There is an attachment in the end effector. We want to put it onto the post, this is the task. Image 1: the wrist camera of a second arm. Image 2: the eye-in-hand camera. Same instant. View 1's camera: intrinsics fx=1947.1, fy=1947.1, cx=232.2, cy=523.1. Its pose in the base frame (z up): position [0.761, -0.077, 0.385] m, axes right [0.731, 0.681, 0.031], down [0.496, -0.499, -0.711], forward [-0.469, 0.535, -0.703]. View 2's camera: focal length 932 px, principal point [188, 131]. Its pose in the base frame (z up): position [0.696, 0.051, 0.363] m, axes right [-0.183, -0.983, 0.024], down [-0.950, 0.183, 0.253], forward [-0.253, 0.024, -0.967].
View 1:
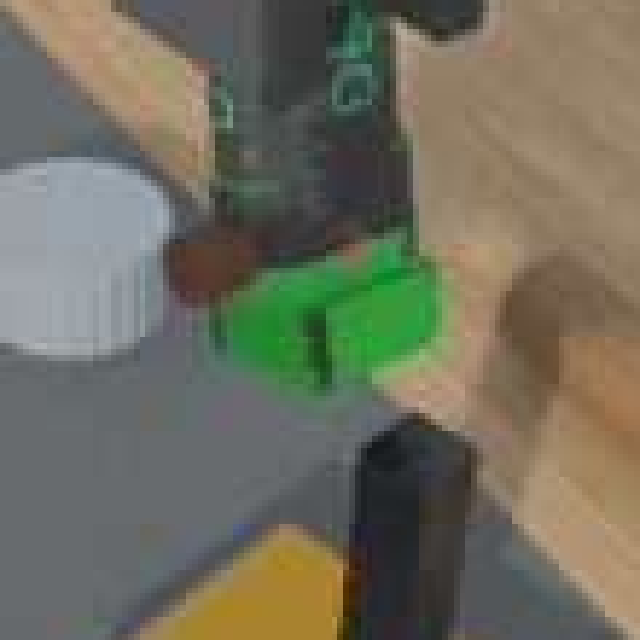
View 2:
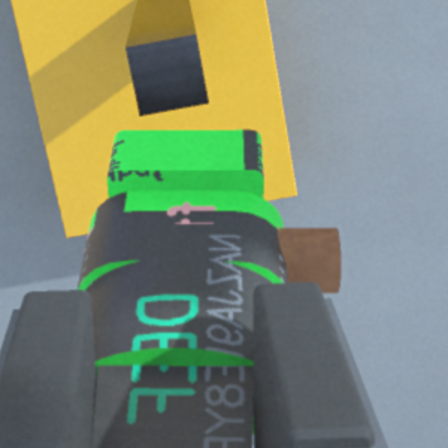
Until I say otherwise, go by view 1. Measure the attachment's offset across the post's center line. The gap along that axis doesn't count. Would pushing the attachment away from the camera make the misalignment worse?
Yes
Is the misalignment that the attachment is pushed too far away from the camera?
Yes
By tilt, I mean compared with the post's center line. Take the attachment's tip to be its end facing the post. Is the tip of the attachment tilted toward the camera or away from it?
toward
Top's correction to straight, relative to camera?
15° toward the camera.
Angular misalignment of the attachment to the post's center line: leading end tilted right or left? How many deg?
Right, 10°
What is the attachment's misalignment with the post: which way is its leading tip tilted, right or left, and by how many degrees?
Right, 10 degrees
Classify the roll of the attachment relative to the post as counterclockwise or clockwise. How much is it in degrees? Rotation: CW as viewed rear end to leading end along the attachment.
Clockwise, 9°
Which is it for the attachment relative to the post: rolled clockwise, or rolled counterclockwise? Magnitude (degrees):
Clockwise, 9°
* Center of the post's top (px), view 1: [419, 449]
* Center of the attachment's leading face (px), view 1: [327, 345]
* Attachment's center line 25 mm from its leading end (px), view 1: [307, 124]
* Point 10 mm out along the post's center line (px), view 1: [429, 379]
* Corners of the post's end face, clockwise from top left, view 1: [358, 449], [413, 408], [481, 449], [426, 492]
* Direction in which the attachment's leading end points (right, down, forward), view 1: [0.11, 0.87, 0.48]
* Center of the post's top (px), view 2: [167, 75]
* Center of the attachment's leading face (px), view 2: [189, 188]
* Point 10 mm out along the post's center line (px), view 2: [167, 91]
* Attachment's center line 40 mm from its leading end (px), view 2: [175, 440]
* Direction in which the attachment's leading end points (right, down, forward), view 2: [0.03, -0.53, 0.84]
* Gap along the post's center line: 0.0067 m
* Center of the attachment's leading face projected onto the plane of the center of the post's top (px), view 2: [188, 173]
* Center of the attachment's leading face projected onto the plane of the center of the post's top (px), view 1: [323, 391]
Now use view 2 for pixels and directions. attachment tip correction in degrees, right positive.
-3
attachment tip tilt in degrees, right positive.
3
